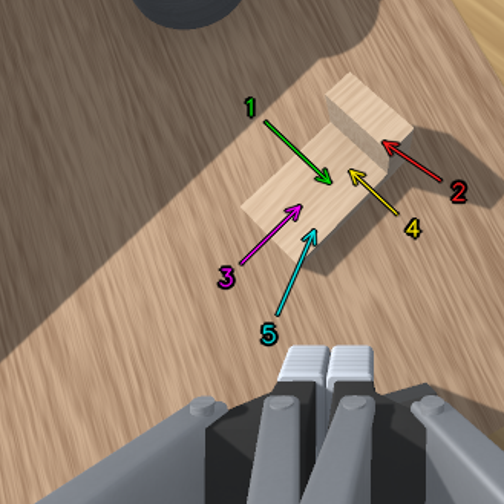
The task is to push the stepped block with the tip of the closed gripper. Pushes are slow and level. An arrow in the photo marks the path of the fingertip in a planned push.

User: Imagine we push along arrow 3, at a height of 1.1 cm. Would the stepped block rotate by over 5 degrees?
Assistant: No
